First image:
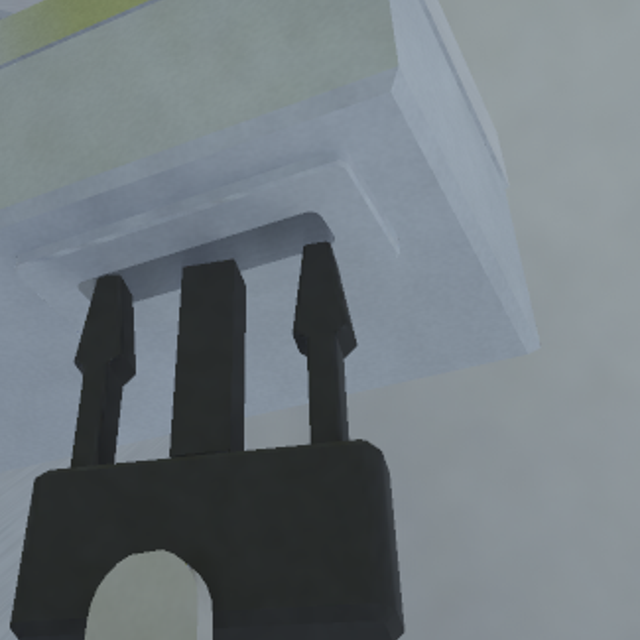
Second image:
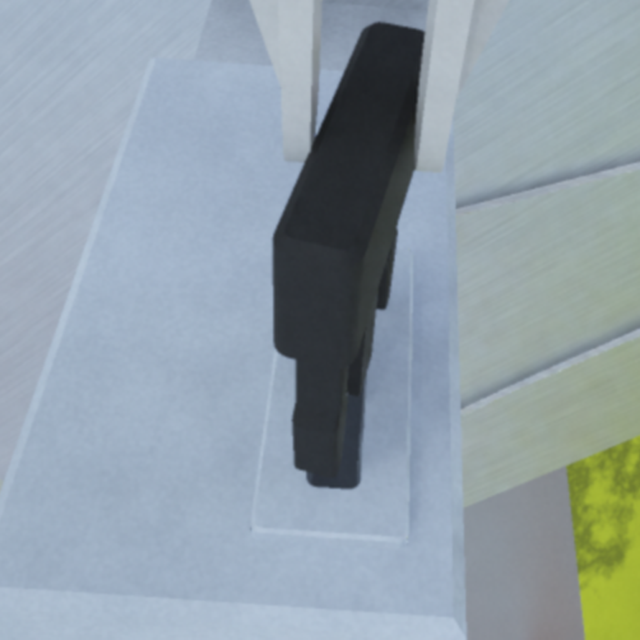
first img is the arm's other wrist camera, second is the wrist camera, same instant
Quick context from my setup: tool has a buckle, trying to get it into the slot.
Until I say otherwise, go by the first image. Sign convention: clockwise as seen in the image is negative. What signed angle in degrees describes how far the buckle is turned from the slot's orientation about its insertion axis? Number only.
-11
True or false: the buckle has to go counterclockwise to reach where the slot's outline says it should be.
True.
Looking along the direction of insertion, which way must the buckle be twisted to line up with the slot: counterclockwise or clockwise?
counterclockwise
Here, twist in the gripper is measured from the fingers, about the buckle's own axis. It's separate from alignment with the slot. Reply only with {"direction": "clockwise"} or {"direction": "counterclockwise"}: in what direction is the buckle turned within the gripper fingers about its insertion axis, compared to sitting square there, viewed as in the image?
{"direction": "clockwise"}
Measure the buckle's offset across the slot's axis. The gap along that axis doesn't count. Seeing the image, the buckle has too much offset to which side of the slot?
The right
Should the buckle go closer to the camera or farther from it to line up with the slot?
Farther
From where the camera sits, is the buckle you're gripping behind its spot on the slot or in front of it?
In front
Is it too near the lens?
Yes
